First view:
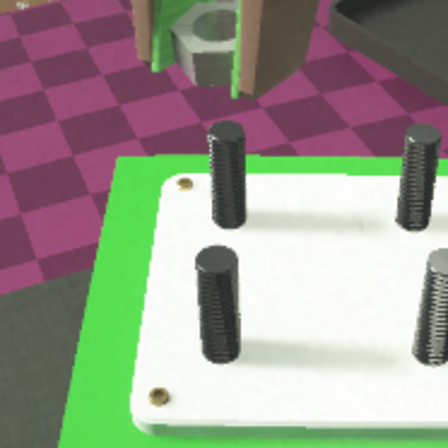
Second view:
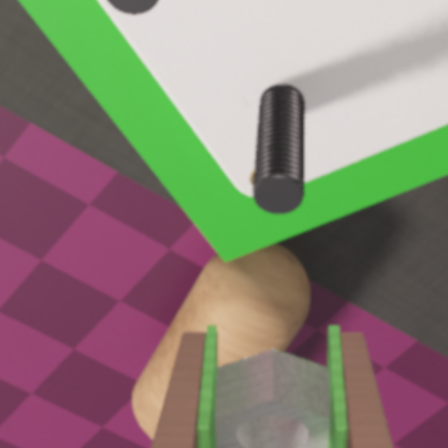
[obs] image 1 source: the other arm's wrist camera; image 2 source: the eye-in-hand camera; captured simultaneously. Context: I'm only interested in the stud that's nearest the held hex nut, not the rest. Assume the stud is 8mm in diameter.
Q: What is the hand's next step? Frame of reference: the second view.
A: Tilt the held hex nut's tail end 8 degrees toward the viewer, pivoting on its leading end. Move the held hex nut 0.39 cm away from the viewer. Then slide it straight on.
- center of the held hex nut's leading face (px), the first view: (222, 60)
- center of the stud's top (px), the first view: (216, 258)
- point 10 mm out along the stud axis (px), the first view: (214, 215)
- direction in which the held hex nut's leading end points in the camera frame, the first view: [0.09, 0.58, 0.81]
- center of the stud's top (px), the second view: (278, 196)
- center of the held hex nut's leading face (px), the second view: (272, 382)
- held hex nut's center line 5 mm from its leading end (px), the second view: (272, 421)
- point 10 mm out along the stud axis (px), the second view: (276, 241)
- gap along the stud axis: 3.88 cm
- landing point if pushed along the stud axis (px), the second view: (280, 175)
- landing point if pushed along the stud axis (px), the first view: (229, 246)
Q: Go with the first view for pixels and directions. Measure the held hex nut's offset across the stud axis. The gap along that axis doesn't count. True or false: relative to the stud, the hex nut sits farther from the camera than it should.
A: True
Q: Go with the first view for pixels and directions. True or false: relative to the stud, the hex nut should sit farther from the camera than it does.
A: False
